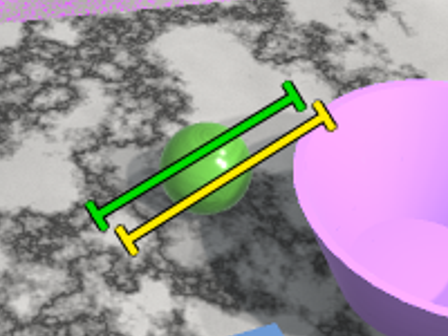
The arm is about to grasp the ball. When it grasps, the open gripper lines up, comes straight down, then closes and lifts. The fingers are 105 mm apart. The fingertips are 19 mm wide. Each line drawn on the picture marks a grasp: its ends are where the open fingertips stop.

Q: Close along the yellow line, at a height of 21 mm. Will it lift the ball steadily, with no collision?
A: Yes
